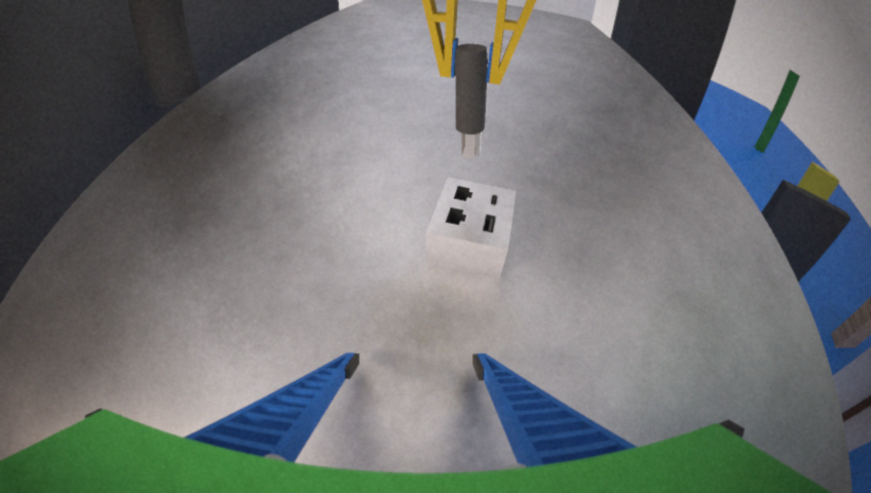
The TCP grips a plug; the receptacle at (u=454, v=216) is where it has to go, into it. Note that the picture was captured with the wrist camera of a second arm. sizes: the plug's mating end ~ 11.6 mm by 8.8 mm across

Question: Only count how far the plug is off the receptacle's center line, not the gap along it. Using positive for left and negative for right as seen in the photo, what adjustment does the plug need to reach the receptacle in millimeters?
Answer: +4 mm
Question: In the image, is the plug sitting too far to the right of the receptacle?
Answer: Yes
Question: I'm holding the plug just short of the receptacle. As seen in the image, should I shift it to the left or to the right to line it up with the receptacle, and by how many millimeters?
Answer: To the left, 4 mm
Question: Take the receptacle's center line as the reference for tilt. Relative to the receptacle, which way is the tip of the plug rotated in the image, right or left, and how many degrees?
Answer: Right, 4 degrees
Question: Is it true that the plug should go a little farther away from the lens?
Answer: No
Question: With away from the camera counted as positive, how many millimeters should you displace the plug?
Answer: -25 mm
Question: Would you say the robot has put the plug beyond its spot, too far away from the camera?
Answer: Yes
